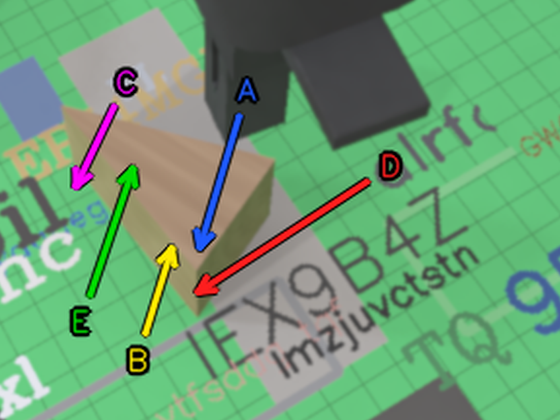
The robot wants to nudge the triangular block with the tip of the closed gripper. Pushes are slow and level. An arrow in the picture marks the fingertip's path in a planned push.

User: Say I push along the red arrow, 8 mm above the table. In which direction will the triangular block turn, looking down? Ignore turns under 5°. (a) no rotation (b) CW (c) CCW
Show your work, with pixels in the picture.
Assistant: The push goes from (367, 181) to (198, 292).
In the picture, it goes mostly left.
The center of mass is at (177, 204). Projected to the push's height, it's at (178, 221).
The push's line passes below the center of mass.
Pushing left, below the center of mass, turns it clockwise.
Answer: b
